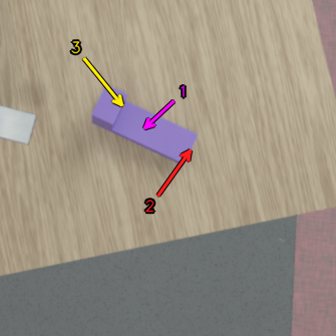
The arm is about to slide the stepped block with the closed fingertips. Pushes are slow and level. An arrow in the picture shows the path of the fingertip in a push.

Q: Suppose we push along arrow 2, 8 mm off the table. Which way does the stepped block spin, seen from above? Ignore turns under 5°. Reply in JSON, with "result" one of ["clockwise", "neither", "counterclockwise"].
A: {"result": "counterclockwise"}

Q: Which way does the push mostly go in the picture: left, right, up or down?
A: up
